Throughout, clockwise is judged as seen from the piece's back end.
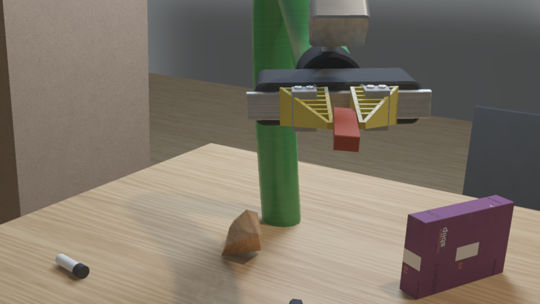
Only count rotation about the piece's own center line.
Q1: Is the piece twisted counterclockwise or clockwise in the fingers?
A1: counterclockwise
